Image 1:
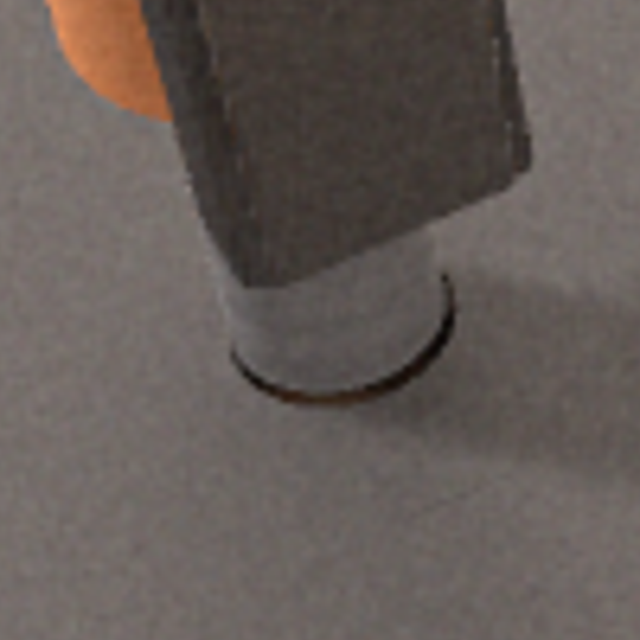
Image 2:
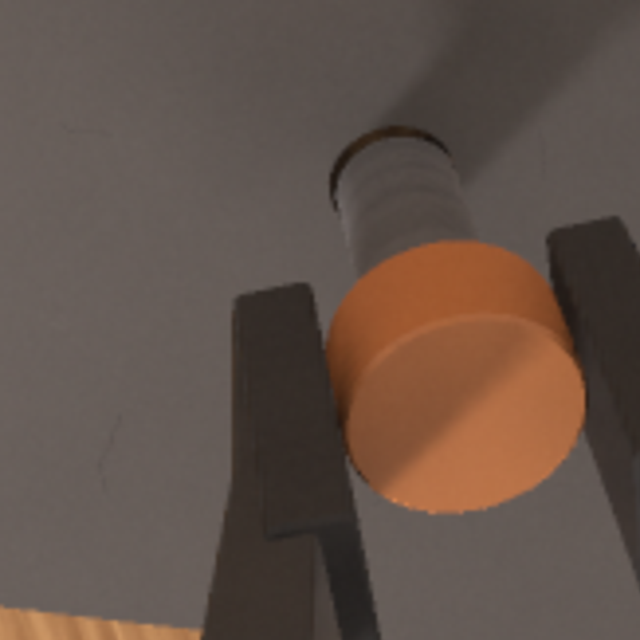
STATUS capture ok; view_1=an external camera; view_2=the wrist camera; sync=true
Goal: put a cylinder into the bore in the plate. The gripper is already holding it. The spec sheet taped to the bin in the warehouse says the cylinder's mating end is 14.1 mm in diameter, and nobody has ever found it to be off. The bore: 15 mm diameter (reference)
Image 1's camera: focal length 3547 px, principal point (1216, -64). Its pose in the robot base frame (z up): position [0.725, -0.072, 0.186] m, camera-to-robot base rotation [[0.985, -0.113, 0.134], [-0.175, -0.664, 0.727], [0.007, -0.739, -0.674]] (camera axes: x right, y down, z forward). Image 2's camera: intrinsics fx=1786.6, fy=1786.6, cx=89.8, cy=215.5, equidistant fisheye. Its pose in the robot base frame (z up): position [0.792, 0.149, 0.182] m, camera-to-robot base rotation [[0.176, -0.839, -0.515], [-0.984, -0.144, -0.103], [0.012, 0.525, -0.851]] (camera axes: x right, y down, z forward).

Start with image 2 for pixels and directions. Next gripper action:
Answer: It's lined up and straight, so slide it straight in.
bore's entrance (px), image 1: (343, 321)
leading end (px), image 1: (338, 310)
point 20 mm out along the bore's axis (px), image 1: (293, 110)
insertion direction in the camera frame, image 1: [-0.01, 0.74, 0.67]
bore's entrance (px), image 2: (392, 182)
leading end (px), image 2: (397, 190)
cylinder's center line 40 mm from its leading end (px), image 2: (462, 404)
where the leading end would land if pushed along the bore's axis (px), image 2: (395, 184)
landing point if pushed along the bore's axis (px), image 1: (341, 325)
